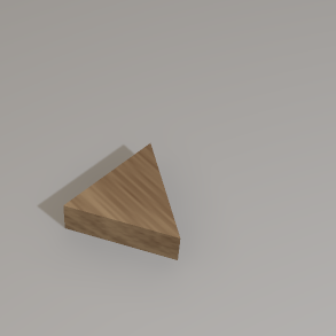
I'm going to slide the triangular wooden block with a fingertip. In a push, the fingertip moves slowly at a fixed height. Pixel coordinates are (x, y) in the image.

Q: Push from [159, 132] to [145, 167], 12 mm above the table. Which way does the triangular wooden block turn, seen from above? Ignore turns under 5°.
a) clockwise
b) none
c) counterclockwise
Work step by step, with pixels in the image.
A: In the image, it goes mostly down.
The center of mass is at [130, 206].
The push's line passes through the center of mass.
Pushing down, through the center of mass, slides it with almost no turn.
Answer: b
